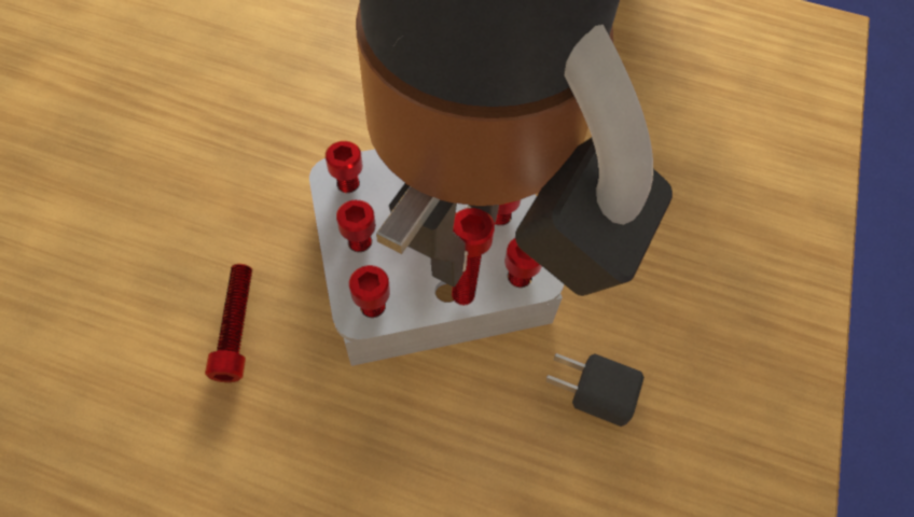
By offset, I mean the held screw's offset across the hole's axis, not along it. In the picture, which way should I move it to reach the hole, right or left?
left
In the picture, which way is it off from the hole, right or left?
right
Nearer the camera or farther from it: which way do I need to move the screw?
Farther from it.
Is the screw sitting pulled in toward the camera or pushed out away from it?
Pulled in toward the camera, 4.4 mm.
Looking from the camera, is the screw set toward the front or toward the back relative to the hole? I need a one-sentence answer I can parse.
It is set toward the front.
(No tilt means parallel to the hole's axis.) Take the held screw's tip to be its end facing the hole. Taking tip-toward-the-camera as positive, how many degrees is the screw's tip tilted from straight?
2 degrees
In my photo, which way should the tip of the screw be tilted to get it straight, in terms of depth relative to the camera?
Away from the camera
